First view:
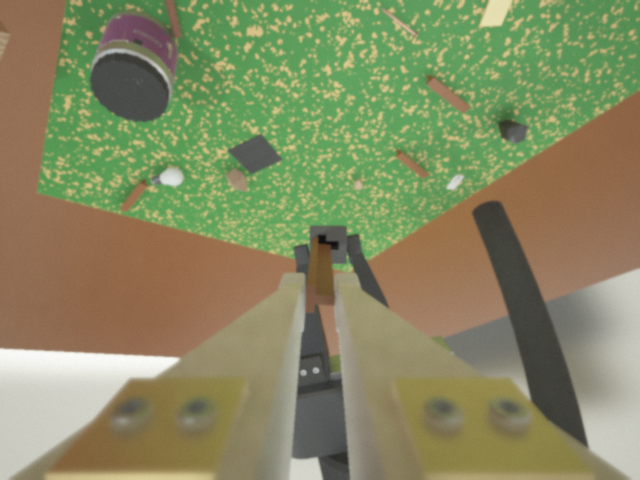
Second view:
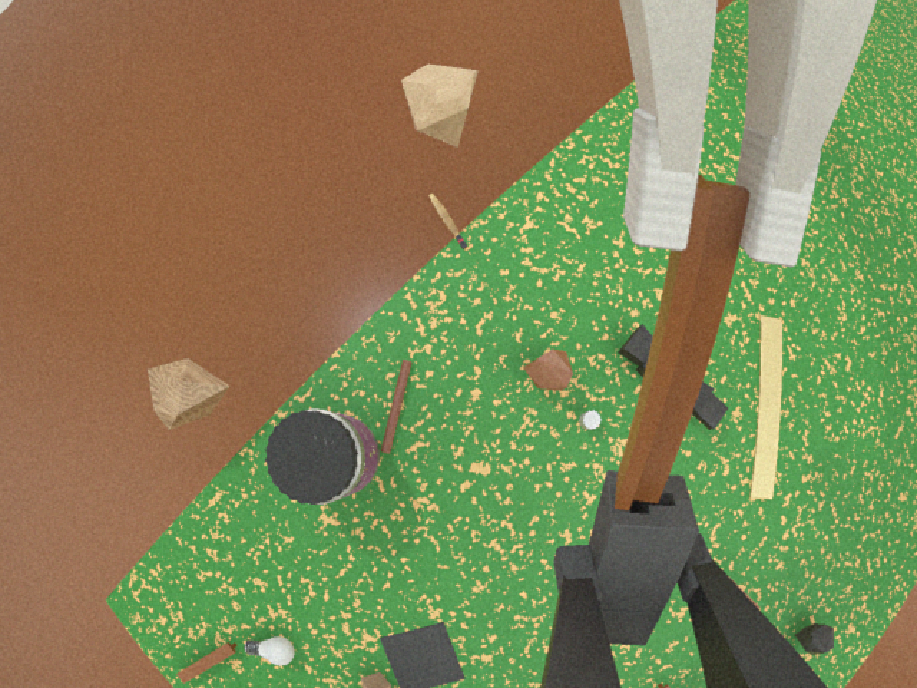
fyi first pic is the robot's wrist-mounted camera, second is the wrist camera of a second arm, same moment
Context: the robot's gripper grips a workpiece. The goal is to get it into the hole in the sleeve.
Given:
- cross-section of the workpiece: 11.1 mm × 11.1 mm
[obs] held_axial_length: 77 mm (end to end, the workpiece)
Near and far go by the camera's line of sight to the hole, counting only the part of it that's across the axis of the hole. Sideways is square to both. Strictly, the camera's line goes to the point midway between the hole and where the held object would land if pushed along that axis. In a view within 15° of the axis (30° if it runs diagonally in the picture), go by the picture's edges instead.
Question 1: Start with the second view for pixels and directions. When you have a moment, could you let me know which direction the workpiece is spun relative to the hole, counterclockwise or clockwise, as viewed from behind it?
Clockwise
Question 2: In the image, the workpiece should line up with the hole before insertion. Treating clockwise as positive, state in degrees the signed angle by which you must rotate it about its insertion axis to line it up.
-5°
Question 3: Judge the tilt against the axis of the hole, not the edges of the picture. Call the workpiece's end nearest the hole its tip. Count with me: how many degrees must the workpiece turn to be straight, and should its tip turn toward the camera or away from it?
10 degrees, toward the camera.
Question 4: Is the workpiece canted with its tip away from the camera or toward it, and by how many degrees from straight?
Tip away from the camera, 10°
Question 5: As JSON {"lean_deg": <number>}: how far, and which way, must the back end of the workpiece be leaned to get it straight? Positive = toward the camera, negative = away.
{"lean_deg": -10}
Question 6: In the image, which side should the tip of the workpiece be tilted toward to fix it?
Right
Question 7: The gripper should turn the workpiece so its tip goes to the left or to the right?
So the tip goes to the right.
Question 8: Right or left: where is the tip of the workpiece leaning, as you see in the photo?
left
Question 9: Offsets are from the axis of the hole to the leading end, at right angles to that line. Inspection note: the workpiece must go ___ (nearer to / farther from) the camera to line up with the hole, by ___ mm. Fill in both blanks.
Farther from, 2.4 mm
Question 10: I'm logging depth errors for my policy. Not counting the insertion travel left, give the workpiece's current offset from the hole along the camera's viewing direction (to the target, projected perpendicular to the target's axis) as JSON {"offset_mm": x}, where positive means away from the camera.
{"offset_mm": -2.4}
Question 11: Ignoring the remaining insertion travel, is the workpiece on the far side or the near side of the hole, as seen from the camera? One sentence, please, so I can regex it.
It is on the near side.
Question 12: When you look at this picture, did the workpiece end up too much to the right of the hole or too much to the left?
left
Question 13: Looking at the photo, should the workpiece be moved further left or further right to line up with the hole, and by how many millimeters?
Further right, 3.9 mm
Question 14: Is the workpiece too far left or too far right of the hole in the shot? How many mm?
Left, 3.9 mm
